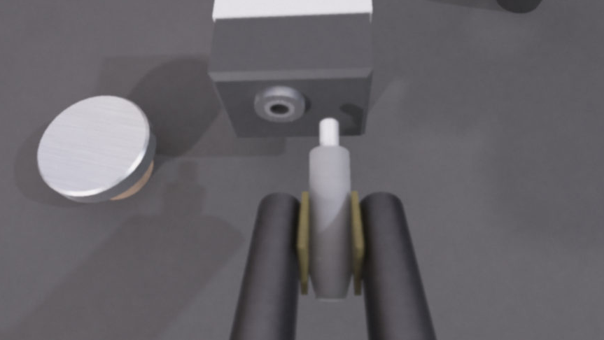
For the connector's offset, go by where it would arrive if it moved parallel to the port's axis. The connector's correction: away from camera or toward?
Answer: Away from the camera.

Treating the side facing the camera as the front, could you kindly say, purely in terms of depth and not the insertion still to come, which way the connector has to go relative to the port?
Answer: Toward the back

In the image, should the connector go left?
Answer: Yes

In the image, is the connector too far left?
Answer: No
